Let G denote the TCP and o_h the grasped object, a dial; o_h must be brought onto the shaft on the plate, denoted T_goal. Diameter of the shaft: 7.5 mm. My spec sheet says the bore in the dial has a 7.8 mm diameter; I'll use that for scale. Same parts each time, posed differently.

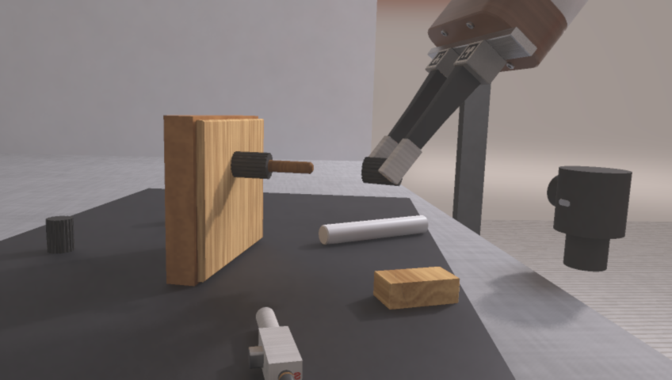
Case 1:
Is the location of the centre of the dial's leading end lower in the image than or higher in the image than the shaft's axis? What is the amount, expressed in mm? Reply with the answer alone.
0 mm

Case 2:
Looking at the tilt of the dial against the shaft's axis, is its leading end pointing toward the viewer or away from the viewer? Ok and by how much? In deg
11° away

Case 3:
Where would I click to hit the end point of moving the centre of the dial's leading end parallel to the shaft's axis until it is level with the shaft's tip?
[316, 167]

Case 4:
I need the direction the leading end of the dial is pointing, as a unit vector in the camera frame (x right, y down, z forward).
[-0.93, -0.09, 0.35]

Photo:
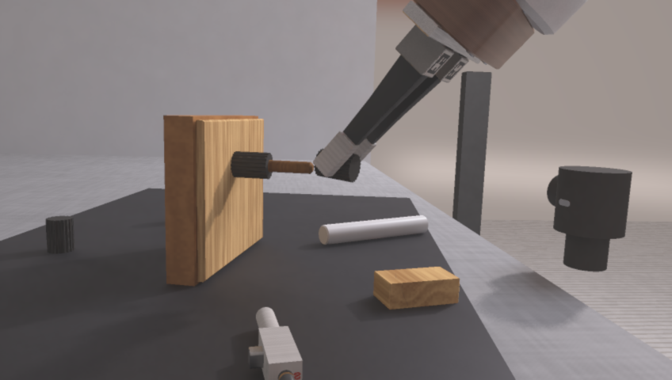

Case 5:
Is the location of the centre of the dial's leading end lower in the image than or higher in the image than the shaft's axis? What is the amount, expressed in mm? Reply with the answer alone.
4 mm higher

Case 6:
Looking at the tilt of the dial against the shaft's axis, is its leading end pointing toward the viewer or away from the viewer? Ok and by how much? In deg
16° away

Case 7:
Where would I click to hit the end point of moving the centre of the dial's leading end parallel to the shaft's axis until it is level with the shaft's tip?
[309, 161]

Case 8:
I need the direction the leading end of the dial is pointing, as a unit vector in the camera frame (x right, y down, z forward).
[-0.89, -0.18, 0.42]

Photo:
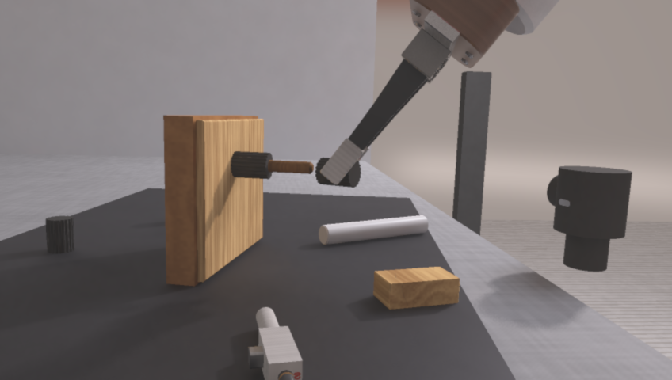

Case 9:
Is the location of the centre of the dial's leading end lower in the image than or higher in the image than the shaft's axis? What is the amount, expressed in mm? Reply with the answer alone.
1 mm lower

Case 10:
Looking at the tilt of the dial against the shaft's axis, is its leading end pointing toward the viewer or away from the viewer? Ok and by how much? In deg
19° away

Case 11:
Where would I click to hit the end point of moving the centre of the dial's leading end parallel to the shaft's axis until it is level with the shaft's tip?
[311, 170]

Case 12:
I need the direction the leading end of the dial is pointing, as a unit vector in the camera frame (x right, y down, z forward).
[-0.87, -0.09, 0.48]

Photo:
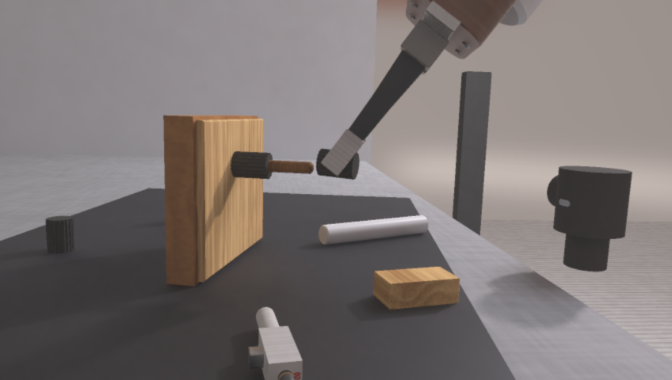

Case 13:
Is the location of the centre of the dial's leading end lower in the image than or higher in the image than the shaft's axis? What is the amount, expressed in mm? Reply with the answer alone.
4 mm higher

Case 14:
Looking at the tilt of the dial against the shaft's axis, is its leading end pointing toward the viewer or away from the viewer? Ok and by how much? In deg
8° away

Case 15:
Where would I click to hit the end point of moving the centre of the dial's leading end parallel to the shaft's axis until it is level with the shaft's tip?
[312, 161]

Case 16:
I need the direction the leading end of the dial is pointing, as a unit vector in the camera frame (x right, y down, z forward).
[-0.95, -0.13, 0.29]
